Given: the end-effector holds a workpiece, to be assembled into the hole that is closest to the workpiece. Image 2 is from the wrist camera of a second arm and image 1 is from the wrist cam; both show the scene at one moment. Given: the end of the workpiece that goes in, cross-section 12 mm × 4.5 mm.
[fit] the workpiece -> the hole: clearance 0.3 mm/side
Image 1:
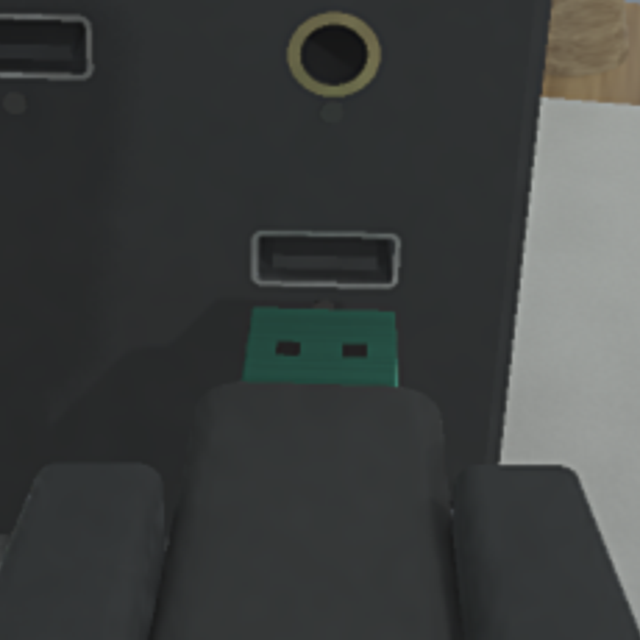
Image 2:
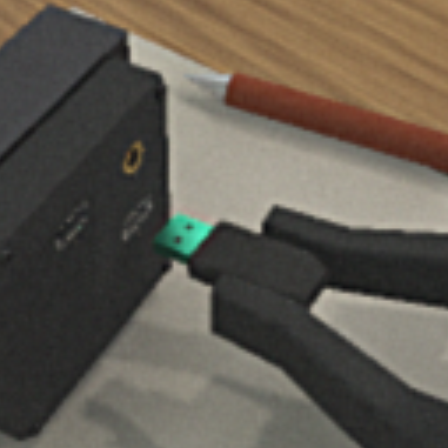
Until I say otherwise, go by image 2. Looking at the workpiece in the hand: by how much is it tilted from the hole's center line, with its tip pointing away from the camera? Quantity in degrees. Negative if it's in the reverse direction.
4

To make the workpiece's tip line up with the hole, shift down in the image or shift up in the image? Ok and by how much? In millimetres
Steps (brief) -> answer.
Tip at [165, 232], hole at [137, 217]
Gap along the axis ≈ 8.6 mm
Pushed straight in, it lands at [136, 220]
Its miss has a component of 3.4 px down in the image
Scale that way ≈ 3.85 px/mm
Offset = 3.4 / 3.85 = 0.9 mm
Final answer: up, 0.9 mm
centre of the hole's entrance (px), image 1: [325, 259]
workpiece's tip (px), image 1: [323, 330]
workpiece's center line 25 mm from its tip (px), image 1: [310, 565]
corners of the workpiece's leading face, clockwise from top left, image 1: [252, 305], [395, 309], [393, 355], [252, 351]
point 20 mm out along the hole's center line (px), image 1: [327, 416]
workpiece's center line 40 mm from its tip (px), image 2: [302, 286]
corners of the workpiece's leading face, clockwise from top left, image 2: [177, 211], [178, 224], [153, 253], [151, 240]
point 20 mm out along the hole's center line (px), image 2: [204, 244]
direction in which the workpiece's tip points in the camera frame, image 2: [-0.84, -0.33, 0.44]
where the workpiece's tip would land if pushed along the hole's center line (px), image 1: [322, 269]

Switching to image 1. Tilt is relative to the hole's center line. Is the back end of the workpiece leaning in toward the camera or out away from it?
toward

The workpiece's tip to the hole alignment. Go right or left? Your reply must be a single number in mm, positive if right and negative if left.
0.3

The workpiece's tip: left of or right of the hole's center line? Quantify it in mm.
left, 0.3 mm
